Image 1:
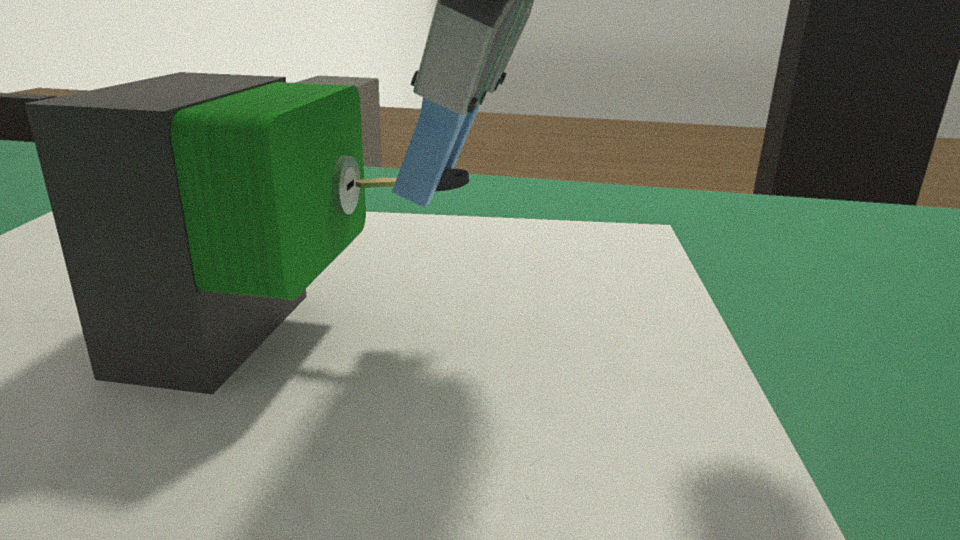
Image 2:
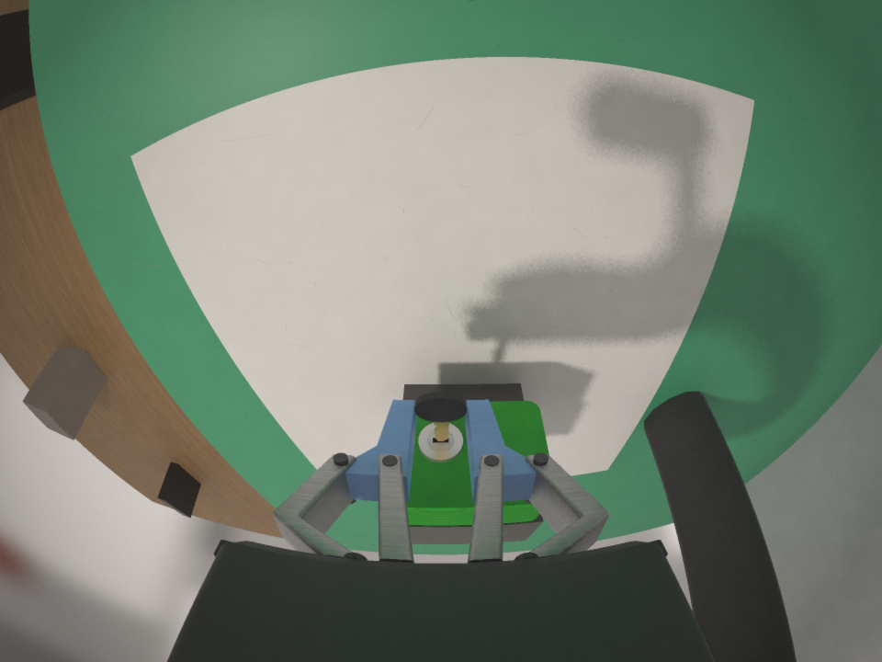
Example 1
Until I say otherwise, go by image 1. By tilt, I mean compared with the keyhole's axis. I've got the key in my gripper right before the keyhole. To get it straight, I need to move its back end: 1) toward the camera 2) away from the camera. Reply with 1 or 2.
2
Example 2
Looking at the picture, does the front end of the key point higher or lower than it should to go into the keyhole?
lower
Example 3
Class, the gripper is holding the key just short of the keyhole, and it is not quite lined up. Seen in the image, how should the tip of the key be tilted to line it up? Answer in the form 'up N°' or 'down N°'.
up 6°
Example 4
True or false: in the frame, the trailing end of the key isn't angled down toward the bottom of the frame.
True
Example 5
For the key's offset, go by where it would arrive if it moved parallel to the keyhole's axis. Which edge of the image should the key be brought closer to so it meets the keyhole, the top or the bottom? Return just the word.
bottom
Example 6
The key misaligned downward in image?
No
